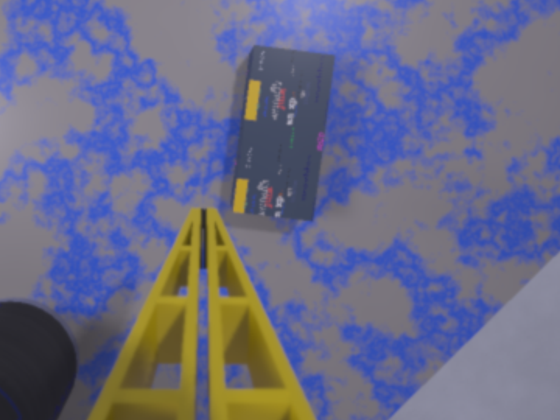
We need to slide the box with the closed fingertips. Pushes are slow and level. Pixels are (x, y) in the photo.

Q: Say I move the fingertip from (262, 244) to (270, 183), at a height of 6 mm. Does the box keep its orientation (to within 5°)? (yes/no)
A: yes
